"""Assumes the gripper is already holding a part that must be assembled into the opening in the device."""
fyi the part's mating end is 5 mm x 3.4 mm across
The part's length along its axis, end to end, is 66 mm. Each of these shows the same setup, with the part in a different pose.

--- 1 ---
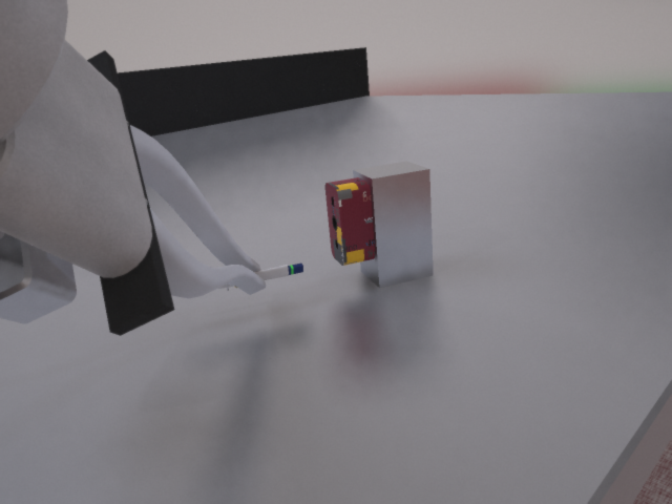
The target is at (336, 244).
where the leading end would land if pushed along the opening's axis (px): (342, 258)
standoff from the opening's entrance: 22.8 mm

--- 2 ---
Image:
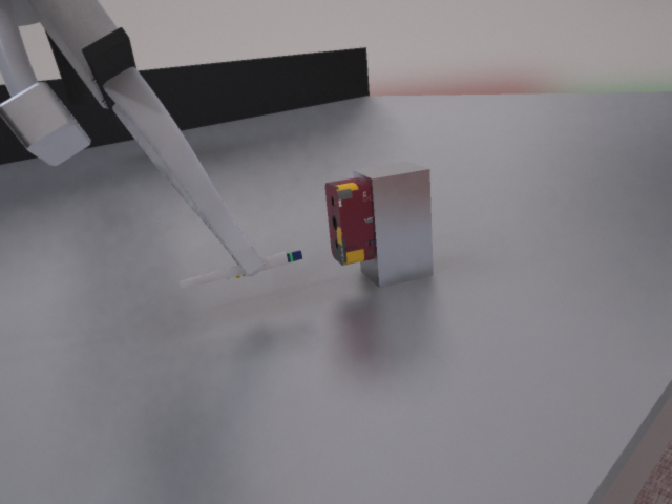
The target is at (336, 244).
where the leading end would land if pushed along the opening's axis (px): (336, 246)
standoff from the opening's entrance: 20.8 mm

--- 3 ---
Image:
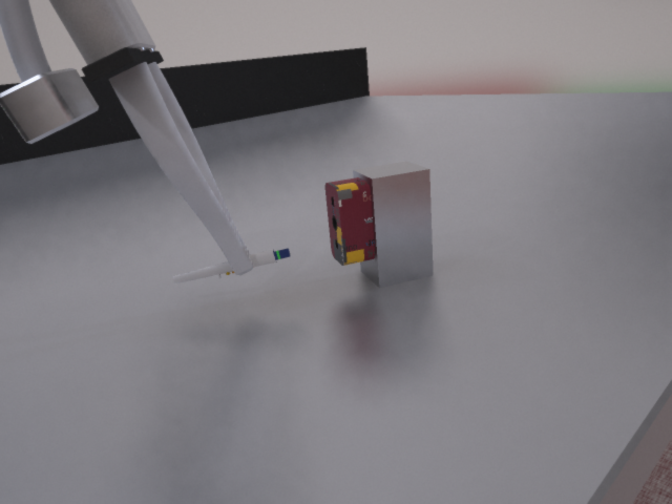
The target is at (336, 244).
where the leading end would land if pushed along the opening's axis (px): (334, 242)
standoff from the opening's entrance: 26.5 mm

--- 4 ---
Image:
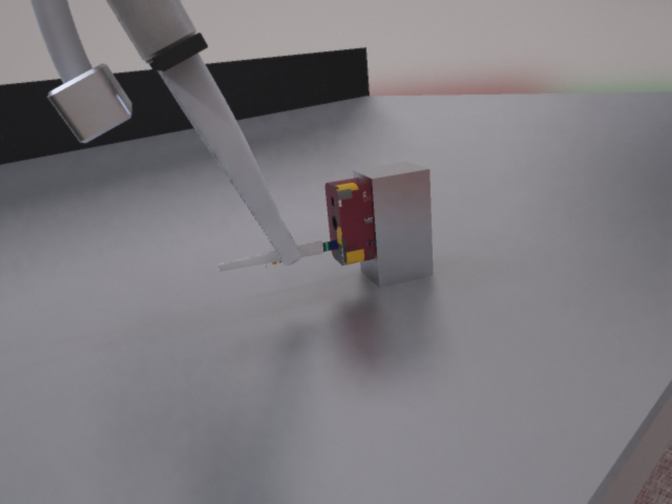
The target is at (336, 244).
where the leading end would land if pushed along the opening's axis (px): (336, 244)
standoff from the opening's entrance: 0.1 mm

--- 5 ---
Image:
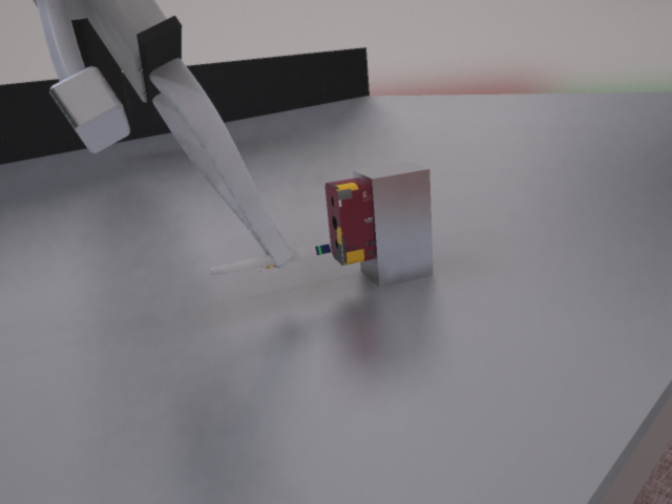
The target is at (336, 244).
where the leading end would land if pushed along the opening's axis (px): (336, 247)
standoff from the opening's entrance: 3.9 mm

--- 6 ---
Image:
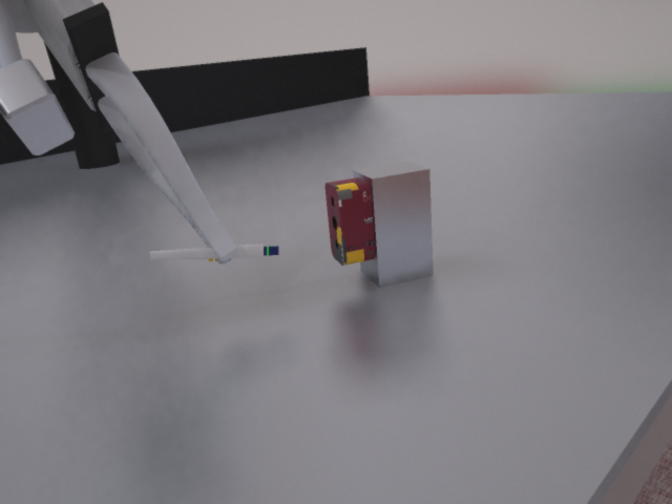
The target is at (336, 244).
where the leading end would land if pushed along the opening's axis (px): (335, 238)
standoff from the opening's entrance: 33.1 mm

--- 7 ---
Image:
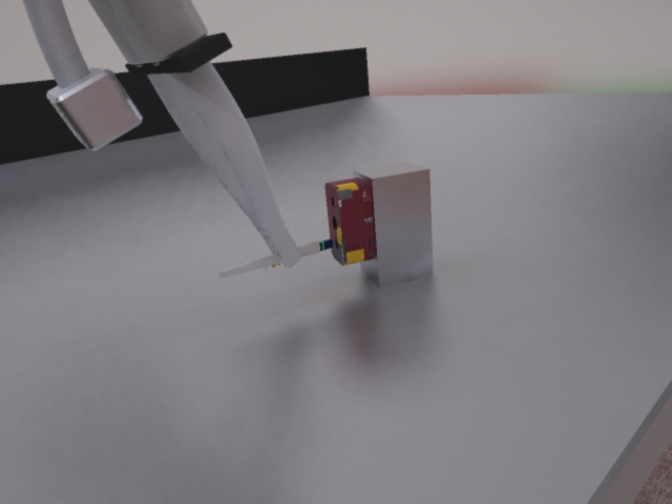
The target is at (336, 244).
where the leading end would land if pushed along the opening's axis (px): (334, 242)
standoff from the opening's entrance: 1.8 mm
